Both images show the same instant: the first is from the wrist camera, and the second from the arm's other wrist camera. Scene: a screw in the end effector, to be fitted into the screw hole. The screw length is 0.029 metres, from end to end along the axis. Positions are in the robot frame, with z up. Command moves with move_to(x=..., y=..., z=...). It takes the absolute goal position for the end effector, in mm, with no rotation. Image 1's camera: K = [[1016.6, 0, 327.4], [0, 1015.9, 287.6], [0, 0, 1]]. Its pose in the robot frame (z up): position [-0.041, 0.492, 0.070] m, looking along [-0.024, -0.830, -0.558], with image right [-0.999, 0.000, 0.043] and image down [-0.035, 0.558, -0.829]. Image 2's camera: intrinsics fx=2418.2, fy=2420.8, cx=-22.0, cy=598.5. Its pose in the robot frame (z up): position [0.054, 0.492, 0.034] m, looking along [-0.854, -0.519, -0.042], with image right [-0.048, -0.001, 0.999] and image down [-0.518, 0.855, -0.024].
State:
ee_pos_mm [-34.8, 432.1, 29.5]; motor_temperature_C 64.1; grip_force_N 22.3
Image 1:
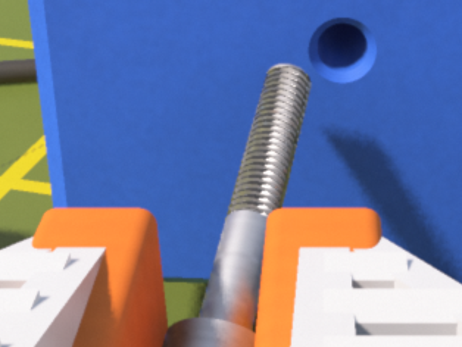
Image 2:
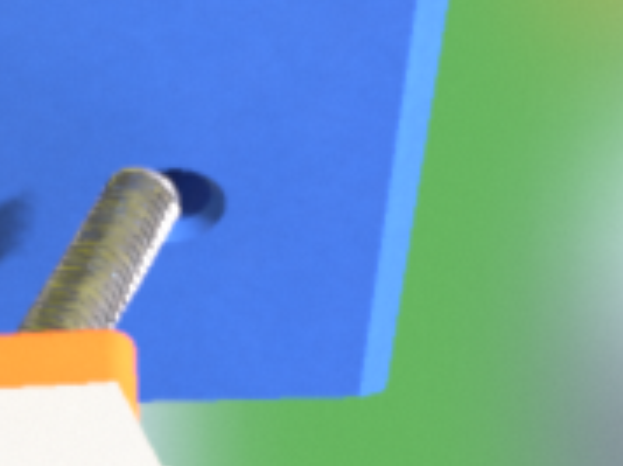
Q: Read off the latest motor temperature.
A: 64.1 C
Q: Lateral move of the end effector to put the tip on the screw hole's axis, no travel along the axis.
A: move_to(x=-39.2, y=432.1, z=31.0)
